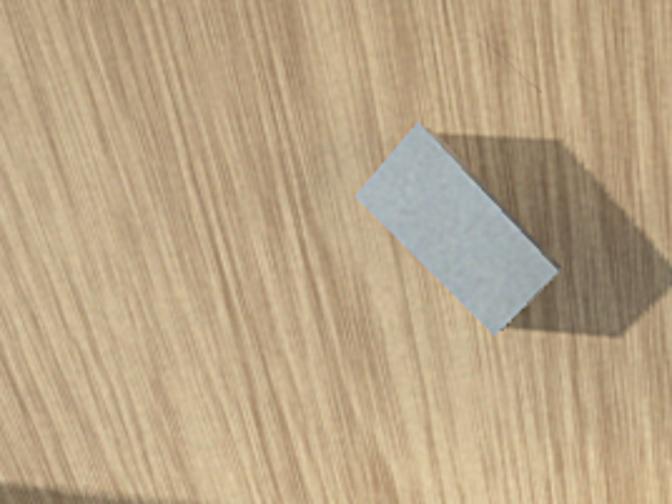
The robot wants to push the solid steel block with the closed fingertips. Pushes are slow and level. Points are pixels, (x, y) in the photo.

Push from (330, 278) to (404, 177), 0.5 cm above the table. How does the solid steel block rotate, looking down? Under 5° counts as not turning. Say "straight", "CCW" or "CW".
CW
